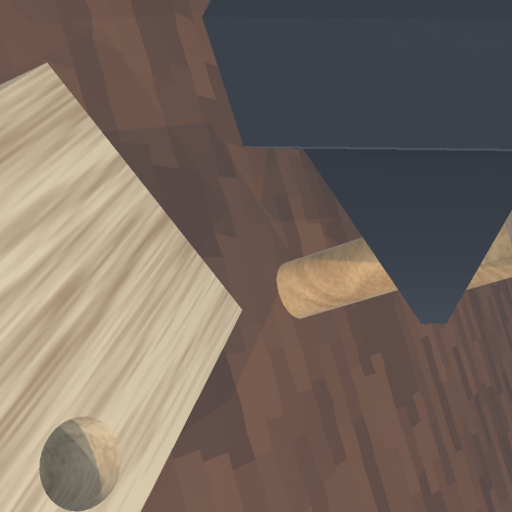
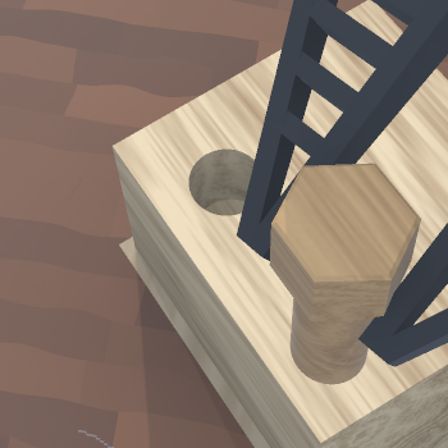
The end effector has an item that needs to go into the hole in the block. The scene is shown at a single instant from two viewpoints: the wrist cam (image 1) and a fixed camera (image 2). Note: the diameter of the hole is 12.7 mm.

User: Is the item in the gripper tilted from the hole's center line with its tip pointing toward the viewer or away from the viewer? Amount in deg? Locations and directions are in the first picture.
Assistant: Toward, 1 degree
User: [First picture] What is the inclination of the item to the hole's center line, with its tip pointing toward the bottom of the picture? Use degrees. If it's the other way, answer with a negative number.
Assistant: 2
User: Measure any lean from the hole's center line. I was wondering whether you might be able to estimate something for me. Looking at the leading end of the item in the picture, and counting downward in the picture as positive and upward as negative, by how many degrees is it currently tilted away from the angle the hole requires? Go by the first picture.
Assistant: +2°
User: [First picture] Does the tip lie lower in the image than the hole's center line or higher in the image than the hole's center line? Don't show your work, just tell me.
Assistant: Higher
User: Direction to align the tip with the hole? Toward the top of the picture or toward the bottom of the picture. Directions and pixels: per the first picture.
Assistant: Down
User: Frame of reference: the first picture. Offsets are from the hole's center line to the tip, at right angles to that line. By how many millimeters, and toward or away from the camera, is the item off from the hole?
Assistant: 34.2 mm away from the camera.
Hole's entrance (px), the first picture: (83, 462)
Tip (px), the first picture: (294, 290)
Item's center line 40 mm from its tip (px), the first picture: (497, 227)
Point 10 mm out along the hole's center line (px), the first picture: (138, 452)
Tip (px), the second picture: (328, 347)
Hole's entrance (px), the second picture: (226, 181)
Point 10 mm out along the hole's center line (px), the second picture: (223, 153)
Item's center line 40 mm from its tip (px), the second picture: (344, 228)
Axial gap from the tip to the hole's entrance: 1.79 cm
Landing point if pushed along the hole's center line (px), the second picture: (327, 391)
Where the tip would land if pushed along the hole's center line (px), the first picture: (216, 311)
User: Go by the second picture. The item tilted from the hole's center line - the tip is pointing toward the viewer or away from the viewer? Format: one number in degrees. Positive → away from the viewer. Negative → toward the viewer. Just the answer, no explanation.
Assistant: 1
